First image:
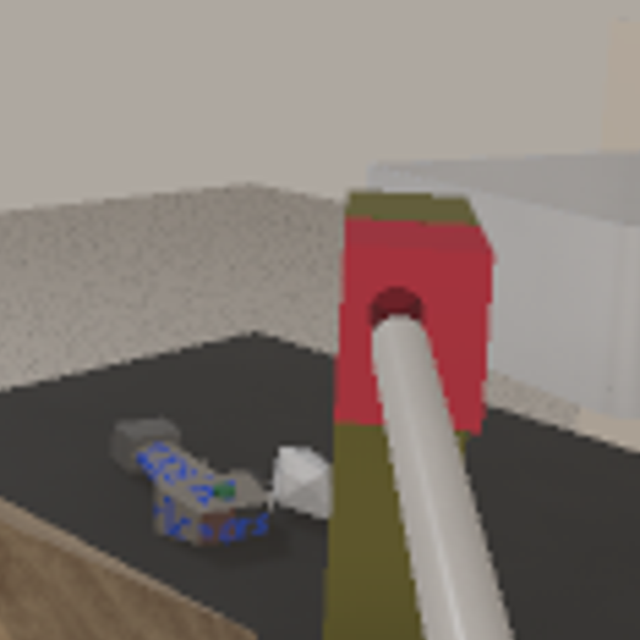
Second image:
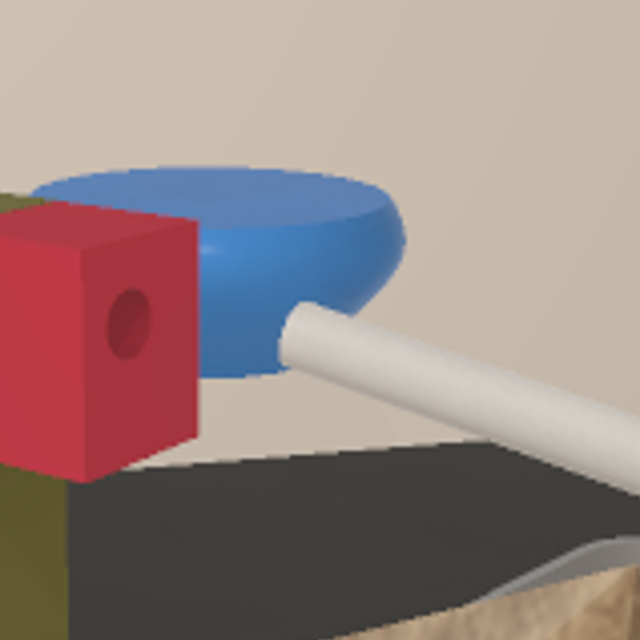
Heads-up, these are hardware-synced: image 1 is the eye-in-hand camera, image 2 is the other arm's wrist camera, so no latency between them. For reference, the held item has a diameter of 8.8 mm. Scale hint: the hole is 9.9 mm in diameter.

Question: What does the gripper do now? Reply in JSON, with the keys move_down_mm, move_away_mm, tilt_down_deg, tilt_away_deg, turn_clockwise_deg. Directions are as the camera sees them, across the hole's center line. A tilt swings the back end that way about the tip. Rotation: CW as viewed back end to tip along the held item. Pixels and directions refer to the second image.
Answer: {"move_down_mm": 2.5, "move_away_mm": 1.3, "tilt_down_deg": -9, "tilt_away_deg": -8, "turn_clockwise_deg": 0}
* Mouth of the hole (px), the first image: [396, 314]
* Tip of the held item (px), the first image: [399, 342]
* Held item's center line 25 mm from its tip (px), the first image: [419, 428]
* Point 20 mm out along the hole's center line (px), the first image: [400, 346]
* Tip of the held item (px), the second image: [296, 334]
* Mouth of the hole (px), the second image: [129, 324]
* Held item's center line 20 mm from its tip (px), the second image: [435, 383]
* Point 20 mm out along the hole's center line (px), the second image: [249, 345]
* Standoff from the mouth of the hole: 27.6 mm
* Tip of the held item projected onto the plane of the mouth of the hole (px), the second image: [126, 305]
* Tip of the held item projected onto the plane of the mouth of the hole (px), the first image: [394, 299]
